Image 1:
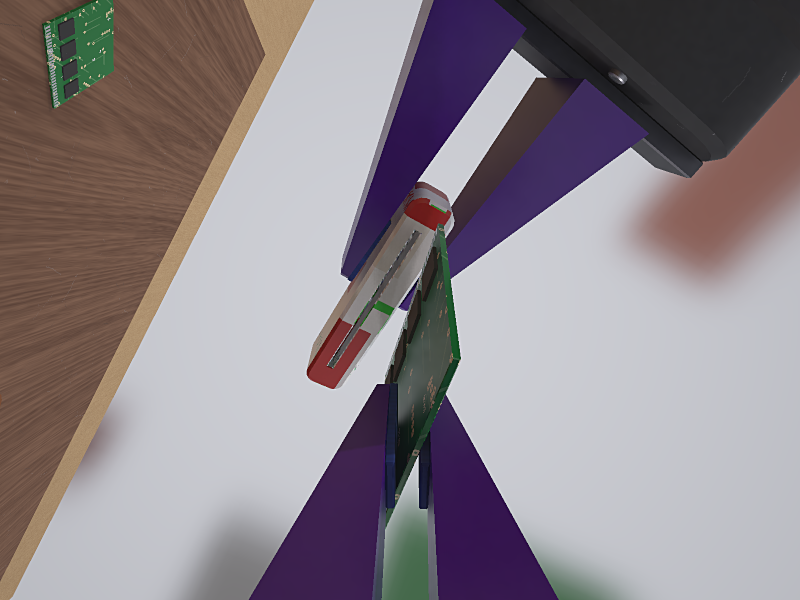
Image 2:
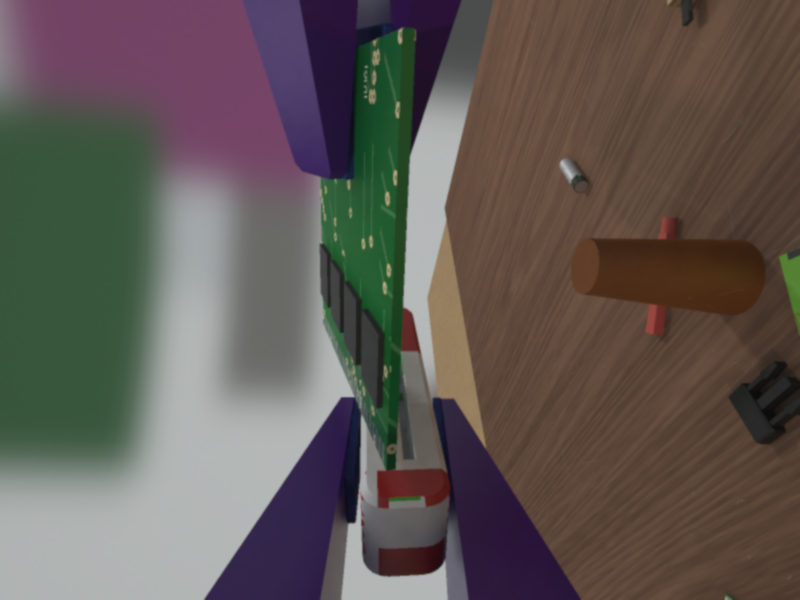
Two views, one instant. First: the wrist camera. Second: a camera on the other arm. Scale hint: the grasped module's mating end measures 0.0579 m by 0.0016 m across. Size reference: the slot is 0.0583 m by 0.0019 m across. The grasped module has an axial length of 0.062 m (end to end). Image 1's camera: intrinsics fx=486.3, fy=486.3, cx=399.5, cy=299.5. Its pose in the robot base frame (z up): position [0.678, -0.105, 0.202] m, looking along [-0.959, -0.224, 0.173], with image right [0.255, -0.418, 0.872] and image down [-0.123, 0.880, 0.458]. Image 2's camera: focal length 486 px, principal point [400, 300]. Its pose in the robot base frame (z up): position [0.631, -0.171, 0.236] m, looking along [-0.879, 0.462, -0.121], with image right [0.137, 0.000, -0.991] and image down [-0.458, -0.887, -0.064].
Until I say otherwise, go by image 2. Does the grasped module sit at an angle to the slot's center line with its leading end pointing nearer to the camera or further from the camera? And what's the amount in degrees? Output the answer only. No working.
nearer, 1°
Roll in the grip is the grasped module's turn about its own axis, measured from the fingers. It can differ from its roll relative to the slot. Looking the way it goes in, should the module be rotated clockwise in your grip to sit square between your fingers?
No
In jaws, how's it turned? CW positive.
+16°
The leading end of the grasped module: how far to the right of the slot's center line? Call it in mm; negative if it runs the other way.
-11
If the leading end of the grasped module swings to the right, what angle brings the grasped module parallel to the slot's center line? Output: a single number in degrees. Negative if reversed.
+2
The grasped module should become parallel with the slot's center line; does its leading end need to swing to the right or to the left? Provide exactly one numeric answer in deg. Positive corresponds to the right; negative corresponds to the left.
+2
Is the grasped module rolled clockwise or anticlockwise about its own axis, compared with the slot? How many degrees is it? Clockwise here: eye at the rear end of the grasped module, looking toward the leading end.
anticlockwise, 14°
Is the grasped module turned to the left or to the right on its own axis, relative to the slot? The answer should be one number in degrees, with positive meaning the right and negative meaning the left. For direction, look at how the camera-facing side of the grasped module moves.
+14
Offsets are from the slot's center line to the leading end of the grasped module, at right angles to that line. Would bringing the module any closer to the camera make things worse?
Yes
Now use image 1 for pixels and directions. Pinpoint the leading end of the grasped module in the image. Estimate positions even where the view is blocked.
[411, 306]
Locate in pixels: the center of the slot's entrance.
[370, 305]
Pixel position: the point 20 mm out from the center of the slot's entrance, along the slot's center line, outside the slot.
[367, 342]
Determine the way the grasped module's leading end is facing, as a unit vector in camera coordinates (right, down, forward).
[0.03, -0.52, 0.86]
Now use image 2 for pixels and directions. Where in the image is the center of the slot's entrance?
[398, 371]
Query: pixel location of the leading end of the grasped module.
[350, 379]
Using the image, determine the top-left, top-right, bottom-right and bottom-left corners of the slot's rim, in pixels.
[389, 319], [396, 319], [414, 455], [403, 456]
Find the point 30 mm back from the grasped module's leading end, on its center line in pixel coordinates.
[350, 240]
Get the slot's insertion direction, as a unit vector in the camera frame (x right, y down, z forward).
[-0.01, 0.92, 0.38]
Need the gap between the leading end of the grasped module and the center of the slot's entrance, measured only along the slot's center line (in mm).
3 mm
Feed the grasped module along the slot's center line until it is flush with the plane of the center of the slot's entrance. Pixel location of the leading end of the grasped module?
[351, 391]
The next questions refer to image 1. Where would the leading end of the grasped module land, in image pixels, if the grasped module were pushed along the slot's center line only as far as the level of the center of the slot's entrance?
[411, 301]
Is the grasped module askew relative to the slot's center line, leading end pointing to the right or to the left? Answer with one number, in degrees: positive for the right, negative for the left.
+2
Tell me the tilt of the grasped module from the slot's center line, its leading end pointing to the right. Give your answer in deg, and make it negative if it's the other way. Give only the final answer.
+2
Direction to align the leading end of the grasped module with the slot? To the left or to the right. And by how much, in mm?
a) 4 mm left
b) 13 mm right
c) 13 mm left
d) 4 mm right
c
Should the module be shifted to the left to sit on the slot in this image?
Yes
